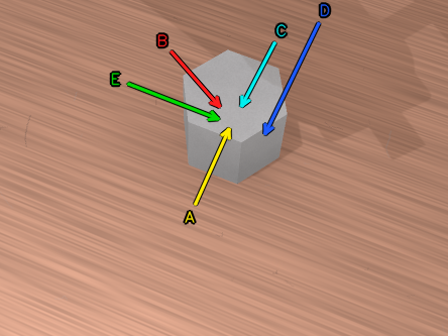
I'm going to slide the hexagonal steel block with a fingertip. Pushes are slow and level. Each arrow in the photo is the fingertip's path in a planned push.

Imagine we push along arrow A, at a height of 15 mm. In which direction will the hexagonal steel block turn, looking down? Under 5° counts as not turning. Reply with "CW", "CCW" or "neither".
neither
